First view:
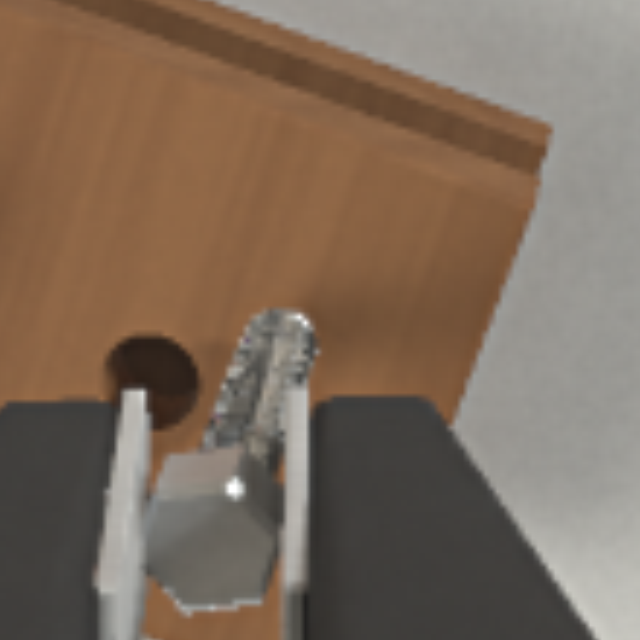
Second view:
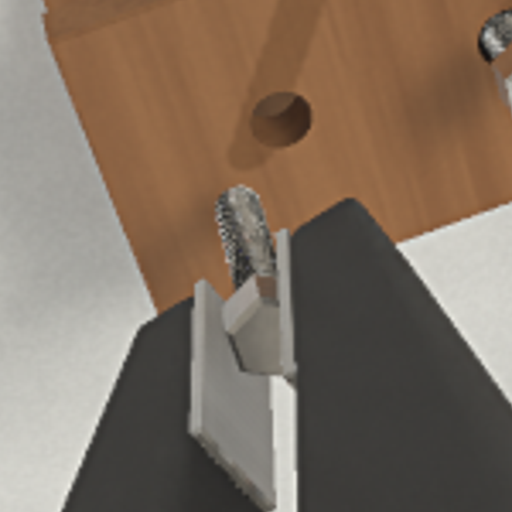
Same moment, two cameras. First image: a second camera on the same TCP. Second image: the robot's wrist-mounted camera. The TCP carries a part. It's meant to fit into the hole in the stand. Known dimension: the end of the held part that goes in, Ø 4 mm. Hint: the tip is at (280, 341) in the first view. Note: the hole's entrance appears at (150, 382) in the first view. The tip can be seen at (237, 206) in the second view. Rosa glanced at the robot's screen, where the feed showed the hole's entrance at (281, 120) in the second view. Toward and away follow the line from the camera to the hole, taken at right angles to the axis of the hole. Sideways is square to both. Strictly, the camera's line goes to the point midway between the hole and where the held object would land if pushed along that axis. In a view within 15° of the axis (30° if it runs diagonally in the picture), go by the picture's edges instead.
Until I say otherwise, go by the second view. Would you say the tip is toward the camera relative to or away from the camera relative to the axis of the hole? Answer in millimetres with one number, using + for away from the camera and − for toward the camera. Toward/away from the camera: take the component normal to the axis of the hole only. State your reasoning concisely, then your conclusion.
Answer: The second view: tip at (237, 206), hole at (281, 120)
The first view: tip at (280, 341), hole at (150, 382)
Let g be the gap along the axis, d the offset away from the second view's camera, and s the offset to the right in the second view
s ≈ -6.2 mm
In the second view it looks 5.1 mm out along the axis: 0.51 g + 0.86 d + 0.04 s = 5.1
In the first view it looks -5.3 mm out along the axis: 0.36 g - 0.9 d + 0.24 s = -5.3
Solving: g = 2.0 mm, d = 5.0 mm
=> 5.0
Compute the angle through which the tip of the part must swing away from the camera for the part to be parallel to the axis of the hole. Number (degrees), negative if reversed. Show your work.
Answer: If it were straight, the part would be seen about 33° from end-on
It's seen about 26° from end-on
Its back end leans 33 - 26 = 7° toward the camera, so its tip points away from the camera
=> -7
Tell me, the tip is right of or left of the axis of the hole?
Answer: Left
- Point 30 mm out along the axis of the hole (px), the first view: (14, 600)
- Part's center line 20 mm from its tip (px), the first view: (216, 524)
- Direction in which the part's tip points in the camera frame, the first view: [0.14, -0.31, 0.94]
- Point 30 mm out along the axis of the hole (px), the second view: (375, 325)
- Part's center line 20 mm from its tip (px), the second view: (270, 323)
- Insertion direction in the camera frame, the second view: [-0.19, -0.45, 0.87]
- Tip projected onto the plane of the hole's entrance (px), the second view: (233, 194)
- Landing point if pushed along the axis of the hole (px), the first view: (286, 330)
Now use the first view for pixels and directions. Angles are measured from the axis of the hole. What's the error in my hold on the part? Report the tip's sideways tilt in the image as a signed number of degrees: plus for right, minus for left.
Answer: -3°
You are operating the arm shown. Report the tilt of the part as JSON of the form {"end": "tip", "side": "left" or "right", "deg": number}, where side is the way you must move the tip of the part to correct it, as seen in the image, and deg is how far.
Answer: {"end": "tip", "side": "right", "deg": 3}
